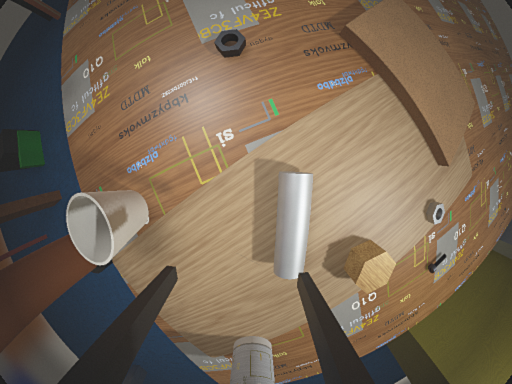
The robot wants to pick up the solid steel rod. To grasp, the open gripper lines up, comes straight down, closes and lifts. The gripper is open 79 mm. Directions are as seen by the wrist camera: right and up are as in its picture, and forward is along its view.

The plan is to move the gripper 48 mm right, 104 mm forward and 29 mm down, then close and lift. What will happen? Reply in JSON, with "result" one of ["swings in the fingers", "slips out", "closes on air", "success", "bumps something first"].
{"result": "swings in the fingers"}

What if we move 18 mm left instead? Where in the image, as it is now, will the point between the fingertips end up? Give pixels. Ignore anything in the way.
(208, 276)

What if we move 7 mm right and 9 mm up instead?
(246, 265)

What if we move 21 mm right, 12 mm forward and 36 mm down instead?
(266, 313)

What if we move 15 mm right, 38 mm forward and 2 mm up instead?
(258, 255)
